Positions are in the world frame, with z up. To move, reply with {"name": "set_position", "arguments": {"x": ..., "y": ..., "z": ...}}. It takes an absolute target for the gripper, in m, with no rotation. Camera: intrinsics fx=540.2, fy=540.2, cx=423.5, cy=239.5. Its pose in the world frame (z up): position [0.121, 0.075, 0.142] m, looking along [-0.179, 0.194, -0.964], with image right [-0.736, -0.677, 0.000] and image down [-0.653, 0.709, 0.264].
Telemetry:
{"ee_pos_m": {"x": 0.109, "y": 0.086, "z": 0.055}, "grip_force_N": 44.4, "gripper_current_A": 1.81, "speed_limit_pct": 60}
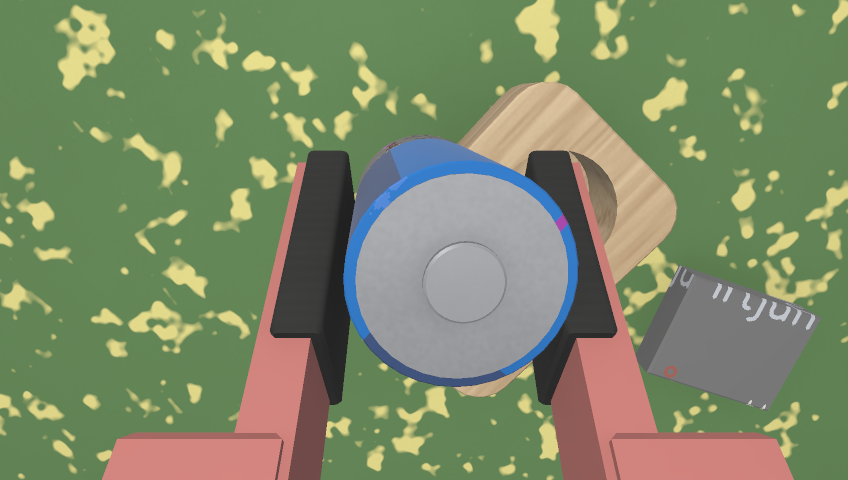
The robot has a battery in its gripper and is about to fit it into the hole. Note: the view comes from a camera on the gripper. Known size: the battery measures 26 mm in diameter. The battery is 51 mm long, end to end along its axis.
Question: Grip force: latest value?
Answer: 44.4 N
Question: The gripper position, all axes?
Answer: {"x": 0.109, "y": 0.086, "z": 0.055}
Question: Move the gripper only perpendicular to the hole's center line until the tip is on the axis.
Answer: {"name": "set_position", "arguments": {"x": 0.084, "y": 0.070, "z": 0.055}}
